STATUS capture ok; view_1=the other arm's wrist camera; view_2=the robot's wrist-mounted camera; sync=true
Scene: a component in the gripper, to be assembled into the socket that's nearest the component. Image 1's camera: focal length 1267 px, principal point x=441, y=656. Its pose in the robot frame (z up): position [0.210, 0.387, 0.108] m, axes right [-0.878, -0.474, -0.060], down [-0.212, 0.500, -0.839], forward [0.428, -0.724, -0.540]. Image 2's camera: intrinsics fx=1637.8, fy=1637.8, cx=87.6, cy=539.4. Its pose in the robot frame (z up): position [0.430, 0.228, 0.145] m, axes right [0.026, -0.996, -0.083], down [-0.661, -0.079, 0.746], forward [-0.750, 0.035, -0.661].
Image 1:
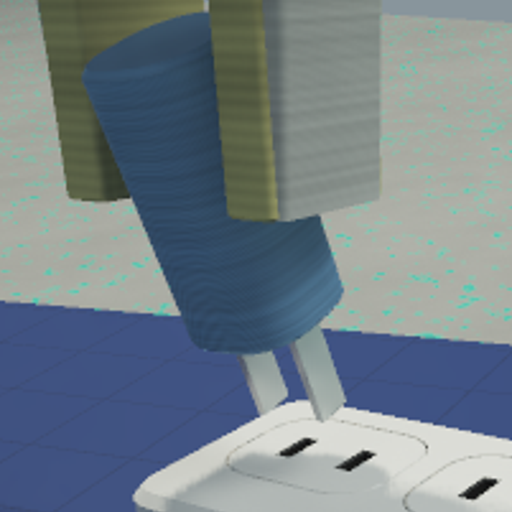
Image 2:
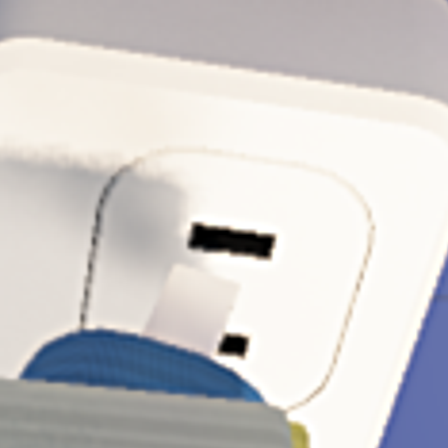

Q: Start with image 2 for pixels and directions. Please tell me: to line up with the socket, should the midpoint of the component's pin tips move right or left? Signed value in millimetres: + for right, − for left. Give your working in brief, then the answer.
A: Tip at x=194, y=333, socket at x=220, y=293
Gap along the axis ≈ 8.5 mm
Pushed straight in, it lands at x=198, y=275
Its miss has a component of 22.9 px left
Scale that way ≈ 10.4 px/mm
Offset = 22.9 / 10.4 = 2.2 mm
=> 2.2

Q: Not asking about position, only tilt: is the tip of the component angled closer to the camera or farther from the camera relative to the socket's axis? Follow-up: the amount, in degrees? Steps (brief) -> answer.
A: Tip at x=194, y=333
10 mm back along its center line: x=167, y=396
If it were straight, that would be at x=190, y=408
The difference has a component of 9.0 px closer to the camera
At about 8.23 px/mm, that's 9.0 / 8.23 = 1.1 mm
Its rear end leans asin(1.1 / 10) = 6° that way, so its tip points farther from the camera
=> 6° farther

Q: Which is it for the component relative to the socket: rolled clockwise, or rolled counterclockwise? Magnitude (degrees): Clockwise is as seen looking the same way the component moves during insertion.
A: 1° clockwise

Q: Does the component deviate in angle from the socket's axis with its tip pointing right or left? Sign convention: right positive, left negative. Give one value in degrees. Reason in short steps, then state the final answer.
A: Tip at x=194, y=333
10 mm back along its center line: x=167, y=396
If it were straight, that would be at x=190, y=408
The difference has a component of 23.5 px left
At about 11.34 px/mm, that's 23.5 / 11.34 = 2.1 mm
Its rear end leans asin(2.1 / 10) = 12° that way, so its tip points right
=> 12

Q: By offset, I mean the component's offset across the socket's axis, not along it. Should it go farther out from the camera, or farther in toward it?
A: Farther out from the camera, 2.1 mm.

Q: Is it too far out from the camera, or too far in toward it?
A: Too far in toward the camera, 2.1 mm.
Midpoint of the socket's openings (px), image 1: x=326, y=453
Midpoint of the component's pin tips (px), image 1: x=303, y=409
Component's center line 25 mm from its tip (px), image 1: x=251, y=270
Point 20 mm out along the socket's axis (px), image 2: x=213, y=438
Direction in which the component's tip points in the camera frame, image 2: [0.29, -0.64, 0.71]
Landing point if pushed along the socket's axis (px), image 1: x=309, y=457

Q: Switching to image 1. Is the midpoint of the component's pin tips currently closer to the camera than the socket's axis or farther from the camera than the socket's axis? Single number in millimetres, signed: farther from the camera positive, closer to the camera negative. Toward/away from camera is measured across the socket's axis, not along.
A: -0.7

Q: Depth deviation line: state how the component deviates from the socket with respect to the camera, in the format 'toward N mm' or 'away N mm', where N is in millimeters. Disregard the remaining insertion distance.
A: toward 0.7 mm
